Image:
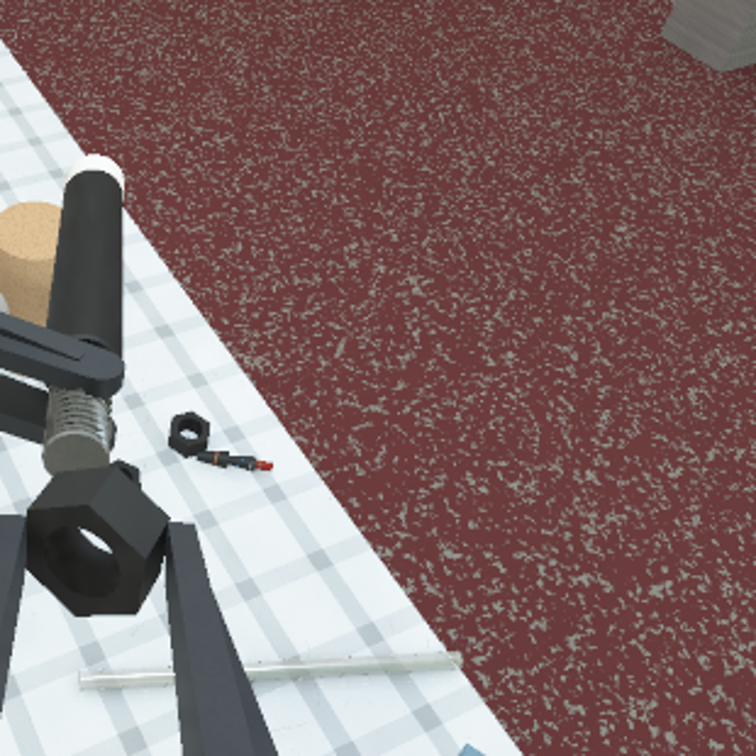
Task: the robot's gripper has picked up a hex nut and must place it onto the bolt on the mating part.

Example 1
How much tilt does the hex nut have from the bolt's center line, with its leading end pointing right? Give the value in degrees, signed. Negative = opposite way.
23.4

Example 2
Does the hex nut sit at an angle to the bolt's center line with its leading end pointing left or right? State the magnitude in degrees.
23.4 degrees right
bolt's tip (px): x=75, y=460
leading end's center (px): x=109, y=520
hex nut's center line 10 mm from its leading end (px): x=81, y=561
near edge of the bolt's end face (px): x=76, y=432
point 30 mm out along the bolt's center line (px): x=66, y=591
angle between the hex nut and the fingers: 29.4 degrees
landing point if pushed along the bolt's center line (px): x=110, y=459
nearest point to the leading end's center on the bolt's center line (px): x=71, y=520
